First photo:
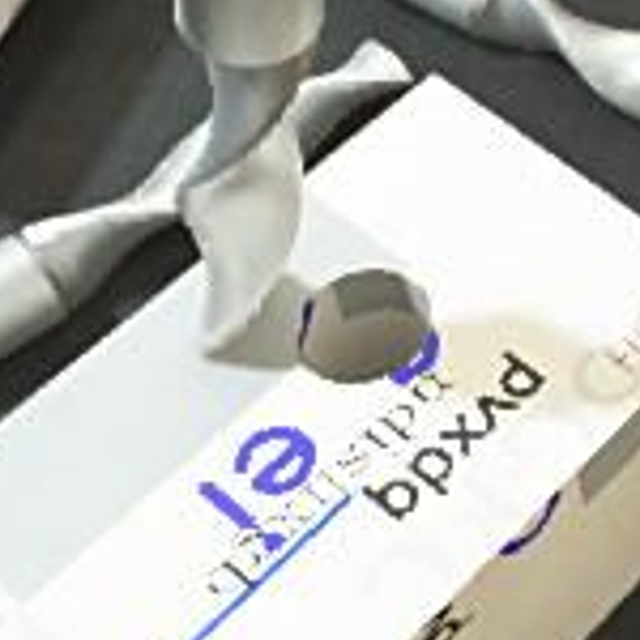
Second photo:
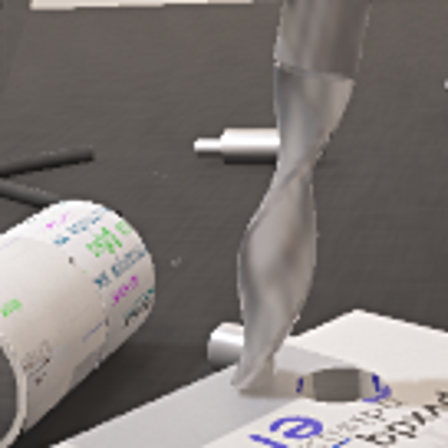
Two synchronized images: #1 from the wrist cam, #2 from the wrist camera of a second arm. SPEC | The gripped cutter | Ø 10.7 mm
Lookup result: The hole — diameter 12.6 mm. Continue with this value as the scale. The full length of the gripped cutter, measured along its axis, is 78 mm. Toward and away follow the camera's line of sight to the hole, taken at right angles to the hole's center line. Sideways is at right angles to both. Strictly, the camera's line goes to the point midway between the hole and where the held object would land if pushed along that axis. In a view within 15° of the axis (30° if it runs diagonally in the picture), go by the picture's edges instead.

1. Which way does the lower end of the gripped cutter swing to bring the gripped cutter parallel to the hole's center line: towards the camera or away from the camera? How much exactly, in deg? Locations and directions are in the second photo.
1° towards
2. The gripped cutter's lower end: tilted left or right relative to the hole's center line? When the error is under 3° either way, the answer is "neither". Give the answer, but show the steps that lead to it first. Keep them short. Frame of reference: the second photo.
Lower end at [253, 376]
30 mm back along its center line: [294, 171]
If it were straight, that would be at [240, 166]
The difference has a component of 53.5 px right
At about 7.61 px/mm, that's 53.5 / 7.61 = 7.0 mm
Its back end leans asin(7.0 / 30) = 13° that way, so its lower end points left
Final answer: left
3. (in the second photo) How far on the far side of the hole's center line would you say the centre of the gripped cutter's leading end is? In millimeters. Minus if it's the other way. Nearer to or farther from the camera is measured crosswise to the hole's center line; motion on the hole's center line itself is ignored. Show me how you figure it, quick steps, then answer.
The second photo: lower end at [253, 376], hole at [339, 384]
The first photo: lower end at [230, 308], hole at [363, 325]
Let g be the gap along the axis, d the offset away from the second photo's camera, and s the offset to the right in the second photo
s ≈ -12.0 mm
In the second photo it looks 1.5 mm out along the axis: 0.92 g + 0.4 d + 0.01 s = 1.5
In the first photo it looks 5.6 mm out along the axis: 0.56 g + 0.78 d - 0.27 s = 5.6
Solving: g = 0.6 mm, d = 2.6 mm
Final answer: 2.6
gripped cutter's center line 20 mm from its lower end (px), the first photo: [238, 186]
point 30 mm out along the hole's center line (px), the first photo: [302, 132]
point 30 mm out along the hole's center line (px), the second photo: [332, 172]
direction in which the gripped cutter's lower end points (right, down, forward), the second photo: [-0.17, 0.89, 0.43]
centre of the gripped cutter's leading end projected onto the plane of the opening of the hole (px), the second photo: [254, 382]
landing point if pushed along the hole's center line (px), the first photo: [232, 313]
